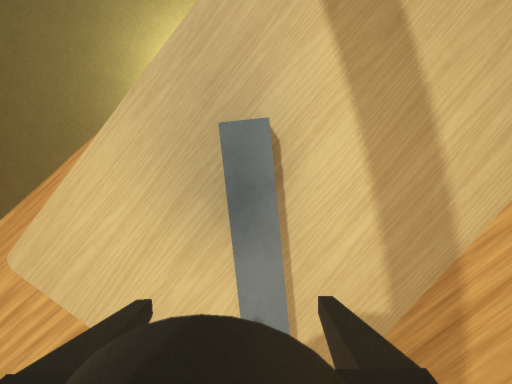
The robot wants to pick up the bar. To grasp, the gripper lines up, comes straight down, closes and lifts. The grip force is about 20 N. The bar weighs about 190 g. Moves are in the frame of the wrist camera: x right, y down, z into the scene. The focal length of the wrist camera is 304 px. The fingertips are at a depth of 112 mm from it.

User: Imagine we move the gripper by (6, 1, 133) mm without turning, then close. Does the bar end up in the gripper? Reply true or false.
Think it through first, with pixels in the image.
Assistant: Open fingertips: (215, 245) and (291, 244)
Their height above the table: 20 mm
Way in: clear.
The fingers overlap it by 10 mm from their tips.
Width at the pads: 37 mm
Once gripped, the pads press on it head-on.
Weight: about 190 g
Center of mass: (256, 239), 4 mm horizontally from the middle of where it's gripped
The pads can hold that.
Answer: true

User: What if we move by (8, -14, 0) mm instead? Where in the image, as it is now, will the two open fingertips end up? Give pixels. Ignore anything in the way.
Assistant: (174, 269) and (339, 266)

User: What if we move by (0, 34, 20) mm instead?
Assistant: (168, 366) and (308, 364)

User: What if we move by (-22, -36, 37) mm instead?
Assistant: (134, 205) and (258, 202)
